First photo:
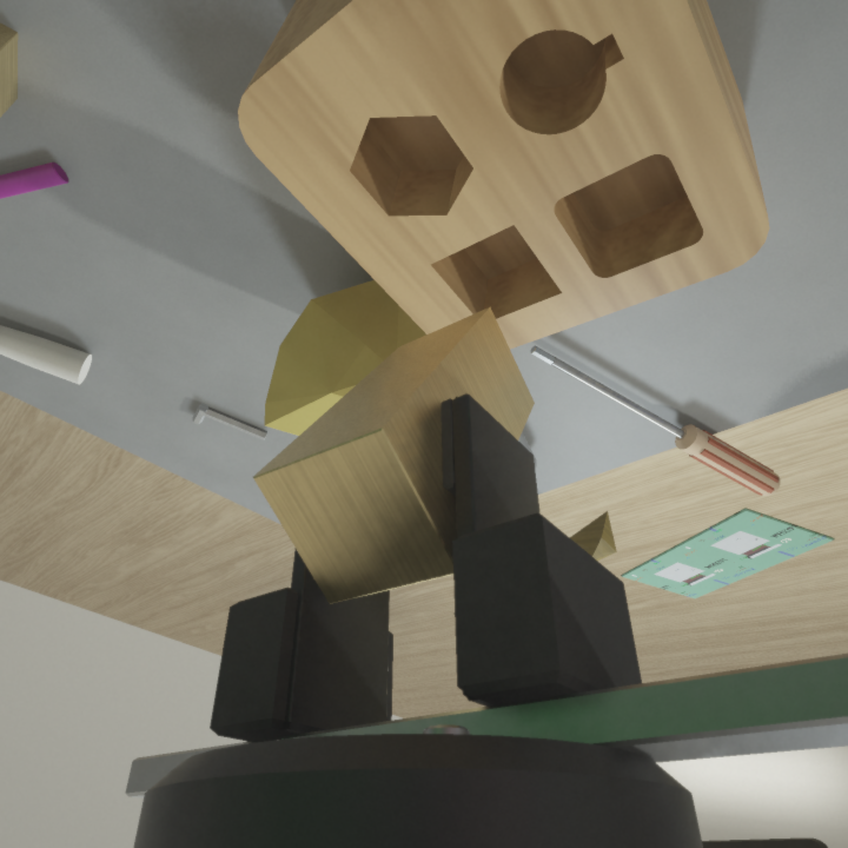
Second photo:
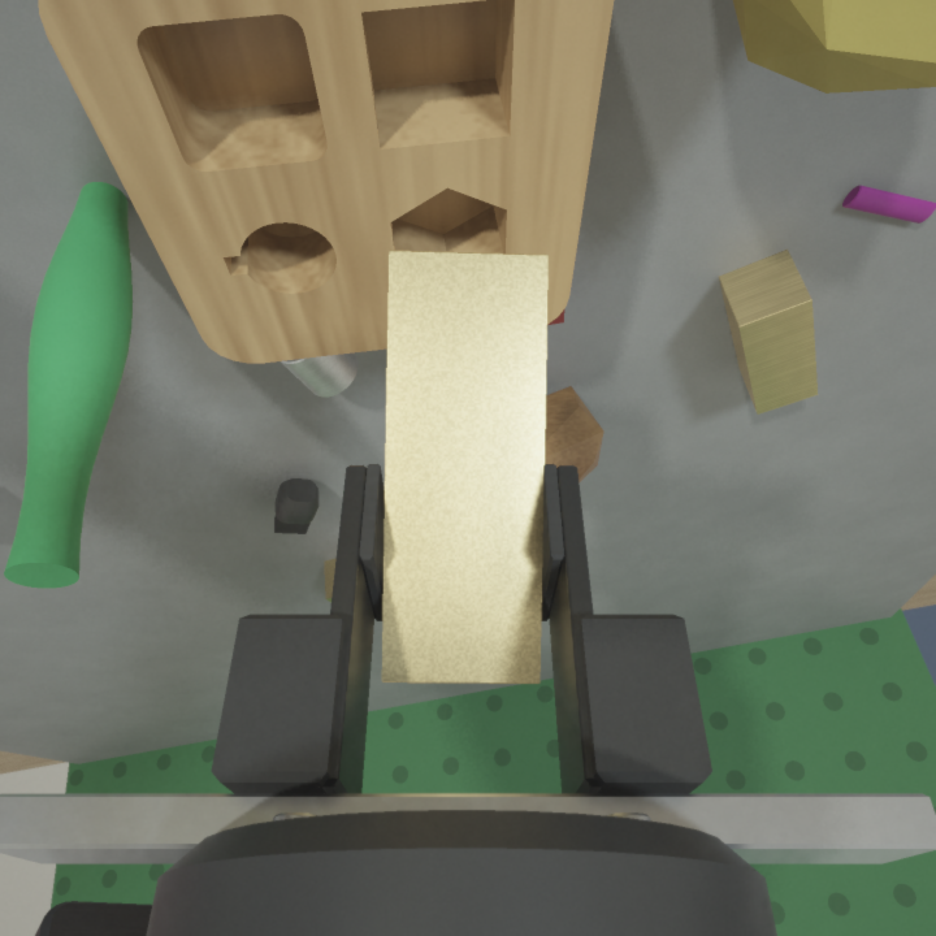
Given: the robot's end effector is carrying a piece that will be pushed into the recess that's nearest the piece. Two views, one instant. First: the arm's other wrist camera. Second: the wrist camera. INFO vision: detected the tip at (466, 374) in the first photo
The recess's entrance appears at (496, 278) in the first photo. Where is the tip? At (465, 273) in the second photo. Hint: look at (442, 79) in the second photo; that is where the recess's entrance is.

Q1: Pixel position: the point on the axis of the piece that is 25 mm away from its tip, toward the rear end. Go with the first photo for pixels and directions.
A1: (434, 416)
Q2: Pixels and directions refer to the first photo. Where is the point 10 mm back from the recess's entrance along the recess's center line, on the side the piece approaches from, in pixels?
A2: (493, 305)
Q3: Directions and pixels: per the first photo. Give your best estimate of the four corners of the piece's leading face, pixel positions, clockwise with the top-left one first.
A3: (399, 346), (490, 306), (535, 402), (444, 434)
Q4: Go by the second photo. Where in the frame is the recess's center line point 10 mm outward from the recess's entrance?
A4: (448, 113)
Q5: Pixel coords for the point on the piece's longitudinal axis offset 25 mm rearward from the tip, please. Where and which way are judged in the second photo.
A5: (463, 423)
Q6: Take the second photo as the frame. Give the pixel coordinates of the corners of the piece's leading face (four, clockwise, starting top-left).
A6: (389, 249), (548, 254), (528, 293), (397, 289)
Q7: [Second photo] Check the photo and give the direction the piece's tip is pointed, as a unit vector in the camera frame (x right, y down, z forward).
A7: [0.02, -1.00, -0.01]
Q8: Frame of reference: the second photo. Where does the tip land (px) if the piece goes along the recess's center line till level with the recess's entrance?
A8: (438, 121)
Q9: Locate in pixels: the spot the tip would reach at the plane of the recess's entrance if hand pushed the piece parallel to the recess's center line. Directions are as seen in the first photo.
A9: (483, 256)
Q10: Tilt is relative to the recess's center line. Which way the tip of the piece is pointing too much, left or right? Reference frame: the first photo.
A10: It points too much to the right.
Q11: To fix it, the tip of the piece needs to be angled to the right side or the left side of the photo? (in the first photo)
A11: It needs to be angled to the left side.
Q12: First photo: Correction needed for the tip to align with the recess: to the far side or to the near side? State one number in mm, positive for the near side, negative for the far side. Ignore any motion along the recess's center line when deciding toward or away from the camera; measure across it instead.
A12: -7.2
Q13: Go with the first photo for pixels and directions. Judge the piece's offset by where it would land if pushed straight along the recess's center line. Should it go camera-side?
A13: No.
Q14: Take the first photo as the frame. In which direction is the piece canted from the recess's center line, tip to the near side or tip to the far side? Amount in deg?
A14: 29 deg to the far side
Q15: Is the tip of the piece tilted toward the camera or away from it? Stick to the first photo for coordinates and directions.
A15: away
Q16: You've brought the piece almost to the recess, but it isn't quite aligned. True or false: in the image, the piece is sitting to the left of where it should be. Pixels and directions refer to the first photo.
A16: True
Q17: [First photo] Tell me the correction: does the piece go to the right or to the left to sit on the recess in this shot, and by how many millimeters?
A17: To the right, 4.3 millimeters
